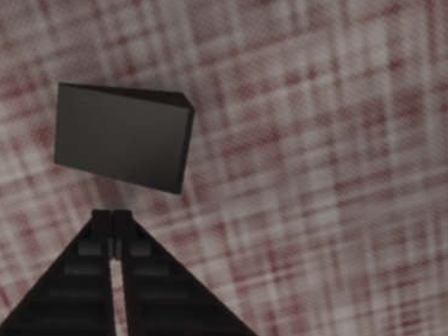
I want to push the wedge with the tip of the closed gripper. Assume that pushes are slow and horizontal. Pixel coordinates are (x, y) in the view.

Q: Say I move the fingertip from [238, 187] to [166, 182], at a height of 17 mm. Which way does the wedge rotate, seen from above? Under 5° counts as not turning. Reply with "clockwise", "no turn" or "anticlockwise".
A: clockwise
